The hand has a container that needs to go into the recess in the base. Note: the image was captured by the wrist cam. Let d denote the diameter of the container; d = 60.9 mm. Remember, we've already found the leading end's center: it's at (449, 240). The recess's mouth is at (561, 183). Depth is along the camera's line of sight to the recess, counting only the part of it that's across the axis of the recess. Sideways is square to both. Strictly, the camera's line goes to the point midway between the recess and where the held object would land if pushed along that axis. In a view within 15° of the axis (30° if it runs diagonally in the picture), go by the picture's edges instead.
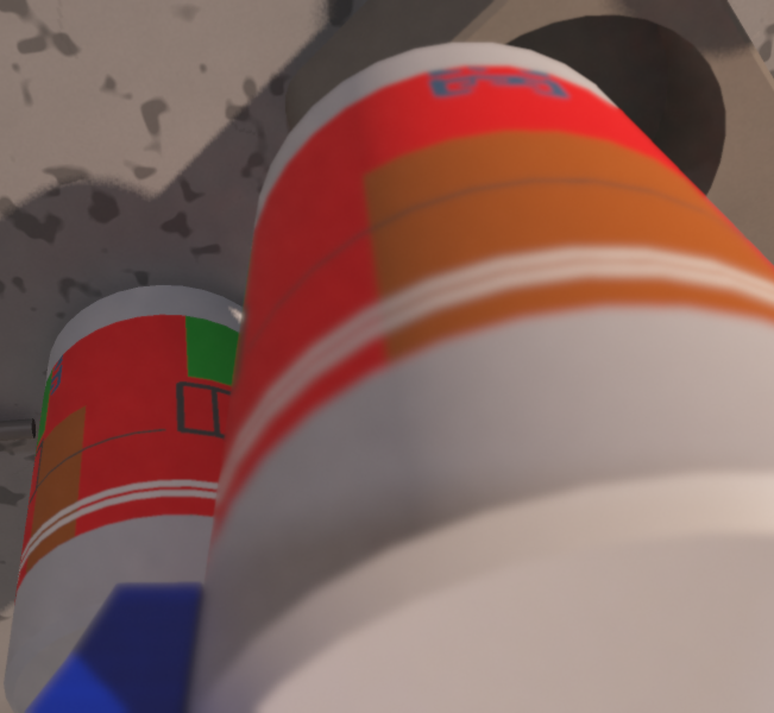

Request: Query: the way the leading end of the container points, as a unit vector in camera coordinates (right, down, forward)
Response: [0.00, -0.55, 0.83]

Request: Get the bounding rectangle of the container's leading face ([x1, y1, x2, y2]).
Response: [269, 55, 633, 387]

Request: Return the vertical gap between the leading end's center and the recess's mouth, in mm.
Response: 25.9 mm

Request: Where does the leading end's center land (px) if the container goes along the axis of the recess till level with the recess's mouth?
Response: (412, 160)

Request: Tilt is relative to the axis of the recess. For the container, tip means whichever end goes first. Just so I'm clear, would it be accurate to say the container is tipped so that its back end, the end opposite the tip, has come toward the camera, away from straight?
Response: Yes

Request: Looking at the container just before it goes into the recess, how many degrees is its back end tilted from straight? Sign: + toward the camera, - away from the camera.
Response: +11°

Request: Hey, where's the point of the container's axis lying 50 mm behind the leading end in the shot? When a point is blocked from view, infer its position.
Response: (511, 444)

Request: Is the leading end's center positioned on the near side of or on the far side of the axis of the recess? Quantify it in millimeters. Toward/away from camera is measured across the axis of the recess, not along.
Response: near side, 21.9 mm

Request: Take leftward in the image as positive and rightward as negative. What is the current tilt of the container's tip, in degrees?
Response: -2°

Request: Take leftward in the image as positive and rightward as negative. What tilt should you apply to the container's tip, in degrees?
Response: 2°
